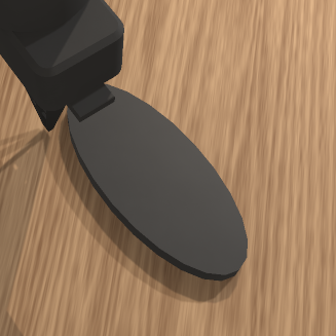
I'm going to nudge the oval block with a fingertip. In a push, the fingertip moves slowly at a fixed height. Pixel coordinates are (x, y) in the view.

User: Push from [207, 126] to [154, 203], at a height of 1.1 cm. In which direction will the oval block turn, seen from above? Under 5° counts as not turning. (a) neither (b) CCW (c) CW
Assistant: c
